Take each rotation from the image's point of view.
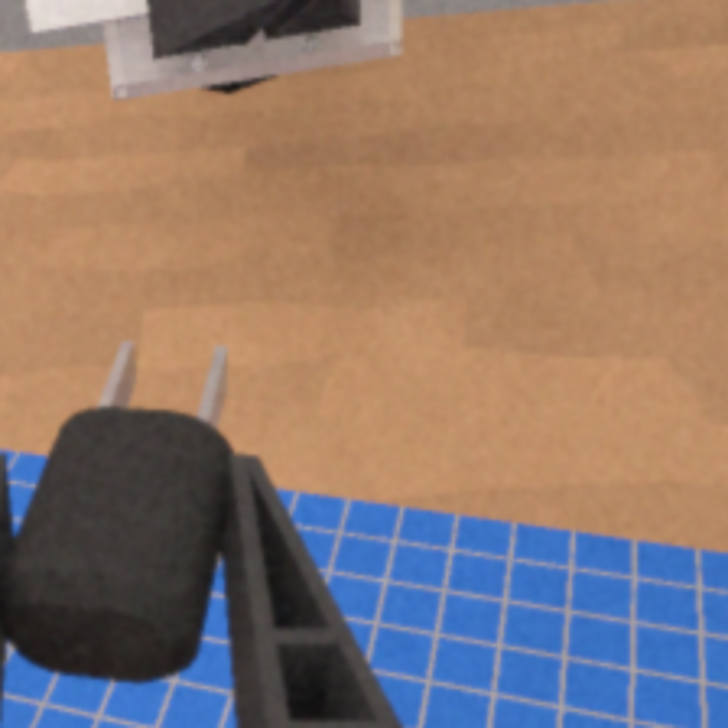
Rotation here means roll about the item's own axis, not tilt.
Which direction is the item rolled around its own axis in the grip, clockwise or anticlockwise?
Anticlockwise

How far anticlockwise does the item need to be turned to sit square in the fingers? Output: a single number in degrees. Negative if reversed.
-6

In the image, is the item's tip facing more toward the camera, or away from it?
Away
